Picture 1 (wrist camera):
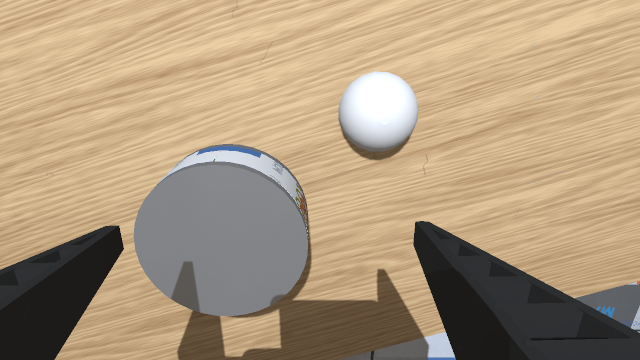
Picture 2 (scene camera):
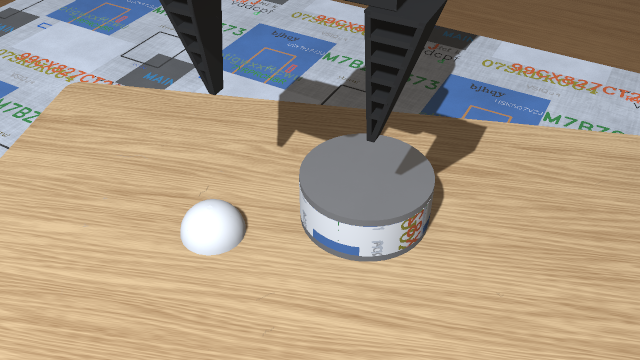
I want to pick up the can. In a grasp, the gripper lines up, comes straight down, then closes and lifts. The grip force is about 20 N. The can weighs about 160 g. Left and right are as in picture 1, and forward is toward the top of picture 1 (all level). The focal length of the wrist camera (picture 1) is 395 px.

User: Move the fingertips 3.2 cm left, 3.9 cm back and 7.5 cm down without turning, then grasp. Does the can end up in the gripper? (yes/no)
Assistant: yes

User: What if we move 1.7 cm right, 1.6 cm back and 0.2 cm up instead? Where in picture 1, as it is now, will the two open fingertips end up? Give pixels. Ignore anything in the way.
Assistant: [181, 282] and [462, 277]

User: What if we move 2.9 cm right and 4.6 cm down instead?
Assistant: [238, 182] and [453, 180]

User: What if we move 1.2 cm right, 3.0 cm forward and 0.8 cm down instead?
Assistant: [154, 136] and [453, 134]

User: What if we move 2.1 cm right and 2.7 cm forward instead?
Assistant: [176, 154] and [490, 151]
